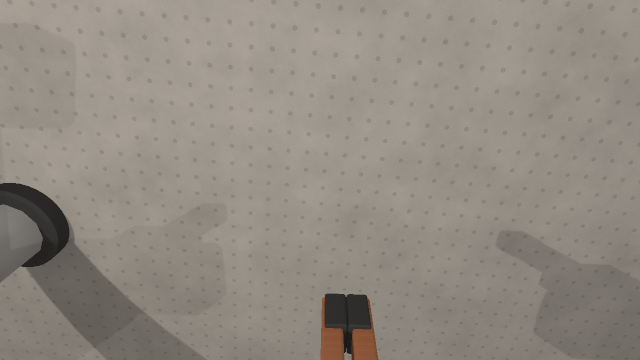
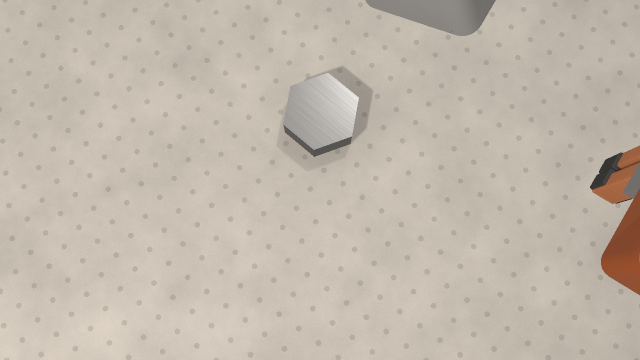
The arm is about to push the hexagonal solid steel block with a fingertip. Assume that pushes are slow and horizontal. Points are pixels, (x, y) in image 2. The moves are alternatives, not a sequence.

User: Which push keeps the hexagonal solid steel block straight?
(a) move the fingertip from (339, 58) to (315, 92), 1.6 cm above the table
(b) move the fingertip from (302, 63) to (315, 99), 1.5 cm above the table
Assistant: (b)
